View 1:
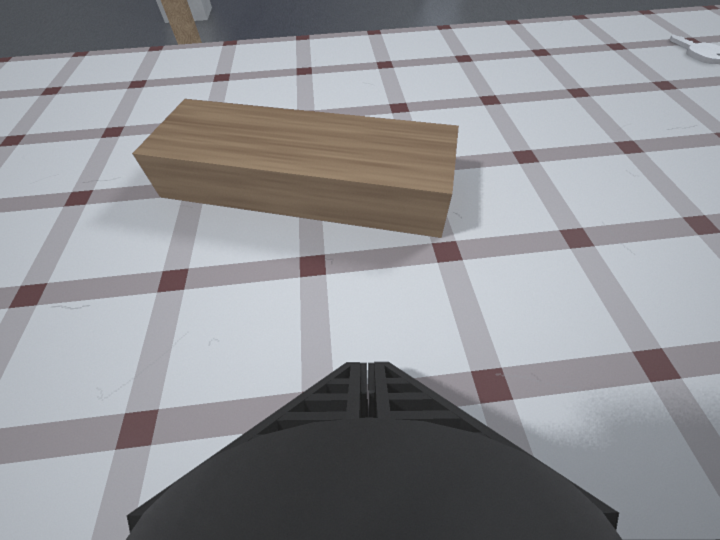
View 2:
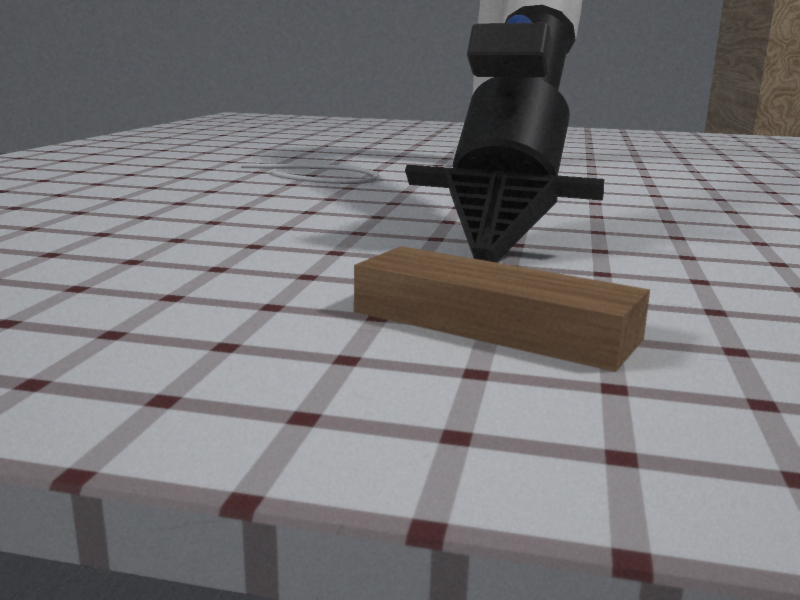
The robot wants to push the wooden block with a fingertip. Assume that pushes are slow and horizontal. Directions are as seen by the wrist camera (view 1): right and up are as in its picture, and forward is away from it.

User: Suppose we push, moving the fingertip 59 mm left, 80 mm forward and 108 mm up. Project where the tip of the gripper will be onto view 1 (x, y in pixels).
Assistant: (253, 134)

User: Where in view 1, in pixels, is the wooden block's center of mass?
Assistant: (303, 163)

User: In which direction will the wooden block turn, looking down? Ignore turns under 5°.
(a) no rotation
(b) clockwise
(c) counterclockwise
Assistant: b
